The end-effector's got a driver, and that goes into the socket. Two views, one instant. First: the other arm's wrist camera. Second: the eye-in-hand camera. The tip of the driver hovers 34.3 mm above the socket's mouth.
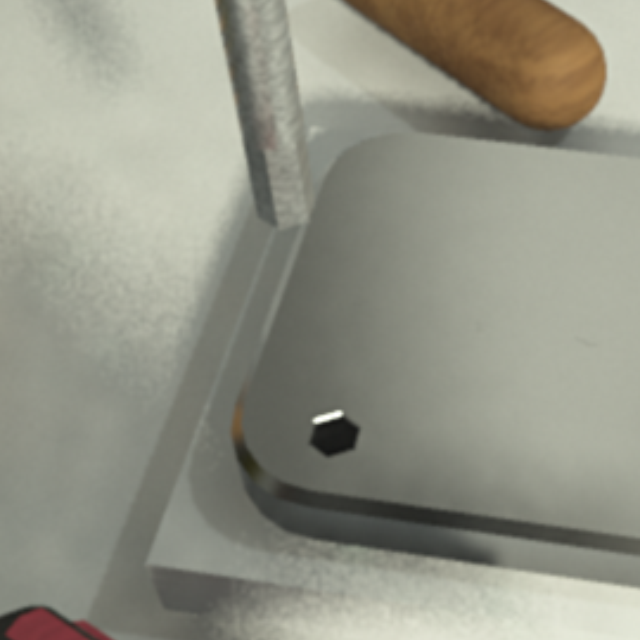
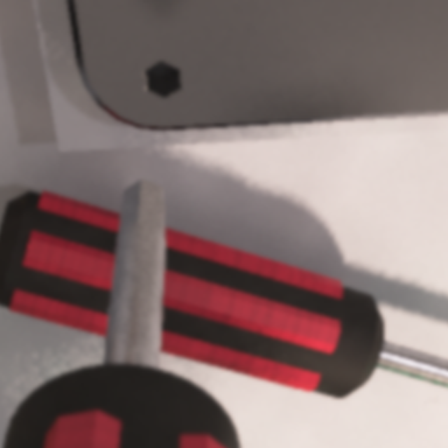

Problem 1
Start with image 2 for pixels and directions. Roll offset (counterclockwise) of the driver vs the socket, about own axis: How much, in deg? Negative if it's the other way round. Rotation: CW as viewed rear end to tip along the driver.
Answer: 1

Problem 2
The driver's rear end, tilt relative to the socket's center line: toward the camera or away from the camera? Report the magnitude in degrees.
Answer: 0°

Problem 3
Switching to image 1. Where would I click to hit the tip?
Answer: (286, 211)

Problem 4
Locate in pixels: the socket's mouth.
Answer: (334, 434)

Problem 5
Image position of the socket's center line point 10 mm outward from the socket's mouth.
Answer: (325, 379)

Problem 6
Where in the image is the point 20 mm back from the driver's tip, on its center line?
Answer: (255, 34)

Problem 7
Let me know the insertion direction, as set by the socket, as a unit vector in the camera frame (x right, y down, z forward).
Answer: [0.00, 0.65, 0.76]

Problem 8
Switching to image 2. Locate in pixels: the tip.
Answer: (144, 197)

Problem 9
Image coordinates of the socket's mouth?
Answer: (162, 80)

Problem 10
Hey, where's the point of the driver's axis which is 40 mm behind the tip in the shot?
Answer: (126, 424)

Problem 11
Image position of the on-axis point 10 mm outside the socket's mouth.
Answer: (160, 110)

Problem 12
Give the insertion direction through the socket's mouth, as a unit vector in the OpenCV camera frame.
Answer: [-0.04, -0.62, 0.78]

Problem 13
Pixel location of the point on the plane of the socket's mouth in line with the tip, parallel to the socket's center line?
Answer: (154, 77)

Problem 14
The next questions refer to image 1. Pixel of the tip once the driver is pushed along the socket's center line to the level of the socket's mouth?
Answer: (325, 429)

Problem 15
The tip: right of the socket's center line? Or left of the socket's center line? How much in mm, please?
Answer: Left, 1 mm

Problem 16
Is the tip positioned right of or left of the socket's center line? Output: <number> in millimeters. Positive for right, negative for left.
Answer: -1
